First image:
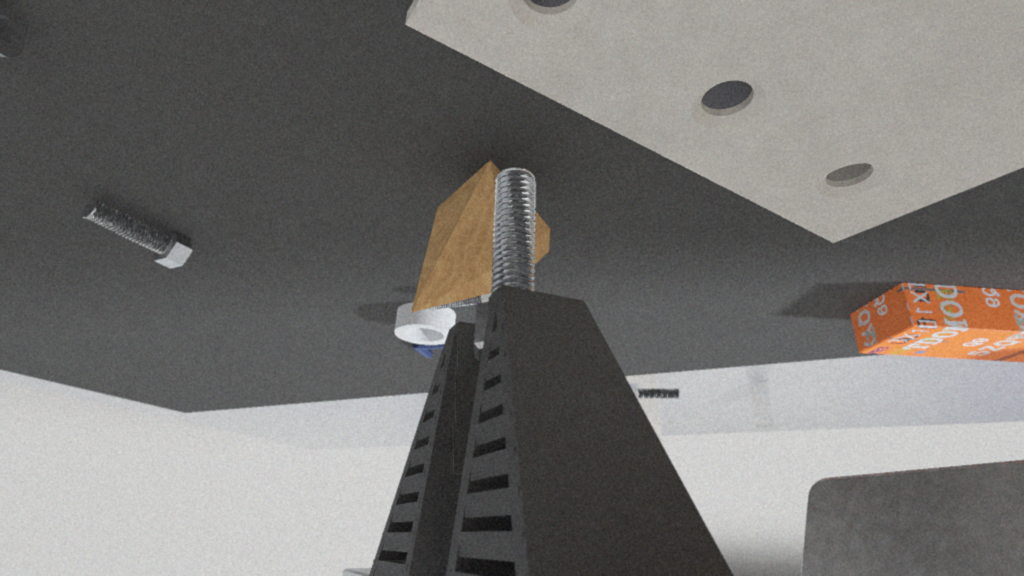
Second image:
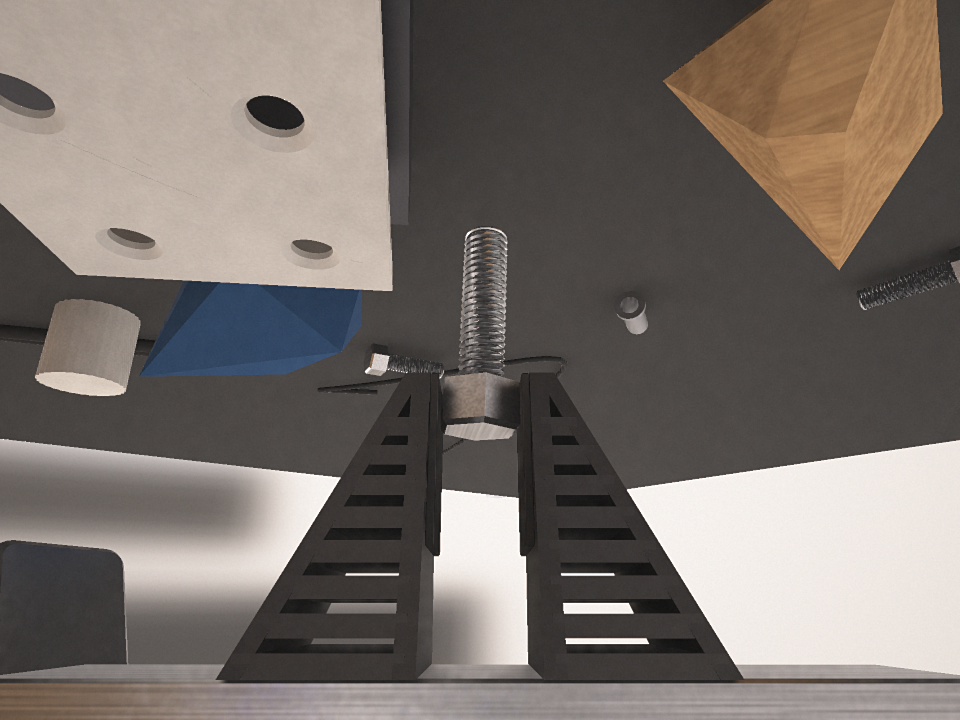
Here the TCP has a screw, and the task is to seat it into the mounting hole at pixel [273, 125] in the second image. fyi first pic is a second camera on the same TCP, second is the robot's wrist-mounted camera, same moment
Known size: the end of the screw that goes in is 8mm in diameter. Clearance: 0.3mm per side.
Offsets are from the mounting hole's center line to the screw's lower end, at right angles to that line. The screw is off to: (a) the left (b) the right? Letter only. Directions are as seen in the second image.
b
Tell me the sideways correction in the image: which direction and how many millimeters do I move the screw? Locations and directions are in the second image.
Left, 35.7 mm
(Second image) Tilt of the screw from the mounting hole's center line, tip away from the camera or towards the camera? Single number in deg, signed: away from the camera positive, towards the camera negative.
0
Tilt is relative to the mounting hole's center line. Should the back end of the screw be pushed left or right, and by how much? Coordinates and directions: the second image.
Right, 2°
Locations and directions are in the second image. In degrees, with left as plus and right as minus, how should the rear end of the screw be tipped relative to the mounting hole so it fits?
-2°
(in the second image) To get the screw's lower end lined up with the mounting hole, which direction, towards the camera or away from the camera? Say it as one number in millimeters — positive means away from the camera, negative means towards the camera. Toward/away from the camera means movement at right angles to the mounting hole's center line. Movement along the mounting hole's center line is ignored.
-18.4
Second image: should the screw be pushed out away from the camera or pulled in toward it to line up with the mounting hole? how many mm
pulled in toward the camera, 18.4 mm
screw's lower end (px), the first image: (515, 178)
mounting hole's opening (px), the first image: (728, 105)
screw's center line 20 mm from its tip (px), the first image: (513, 267)
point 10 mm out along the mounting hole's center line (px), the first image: (735, 153)
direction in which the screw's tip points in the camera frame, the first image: [0.02, -0.90, 0.44]
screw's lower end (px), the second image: (486, 236)
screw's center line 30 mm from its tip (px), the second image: (480, 391)
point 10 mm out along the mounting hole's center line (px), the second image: (265, 181)
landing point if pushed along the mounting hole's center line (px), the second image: (486, 219)
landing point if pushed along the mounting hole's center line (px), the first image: (516, 162)
